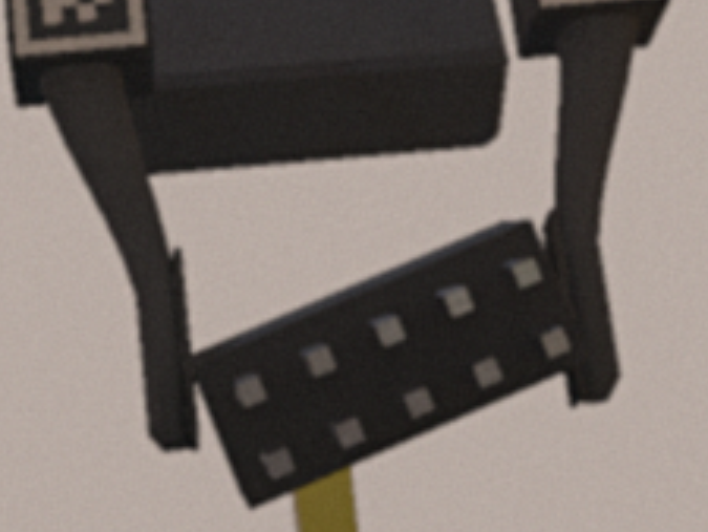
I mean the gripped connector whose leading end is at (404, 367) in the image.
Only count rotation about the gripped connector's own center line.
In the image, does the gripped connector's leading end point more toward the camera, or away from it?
toward
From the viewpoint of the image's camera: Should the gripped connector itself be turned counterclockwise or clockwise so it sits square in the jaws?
clockwise
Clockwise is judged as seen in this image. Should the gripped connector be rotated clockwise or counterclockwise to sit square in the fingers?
clockwise
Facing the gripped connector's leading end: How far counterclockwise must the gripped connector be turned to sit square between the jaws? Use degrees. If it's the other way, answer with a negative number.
-17
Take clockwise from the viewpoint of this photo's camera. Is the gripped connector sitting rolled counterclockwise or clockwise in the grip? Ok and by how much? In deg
17° counterclockwise
